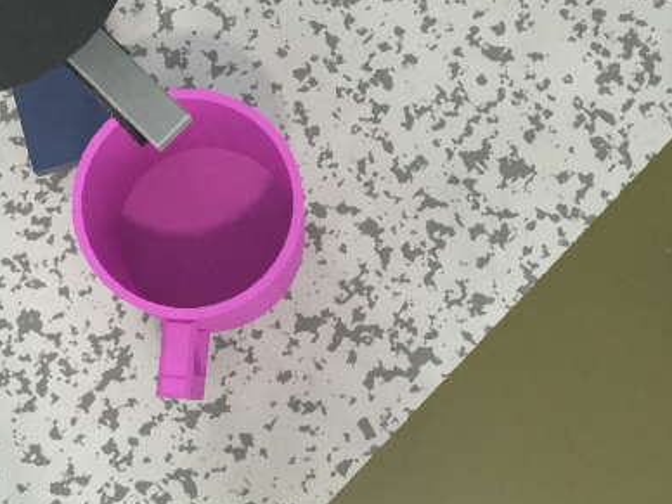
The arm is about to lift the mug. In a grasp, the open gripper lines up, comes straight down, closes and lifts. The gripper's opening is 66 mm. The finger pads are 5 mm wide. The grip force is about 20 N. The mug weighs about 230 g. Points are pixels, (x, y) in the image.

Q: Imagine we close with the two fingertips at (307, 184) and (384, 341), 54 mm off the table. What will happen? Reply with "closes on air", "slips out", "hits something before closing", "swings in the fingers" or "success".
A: hits something before closing
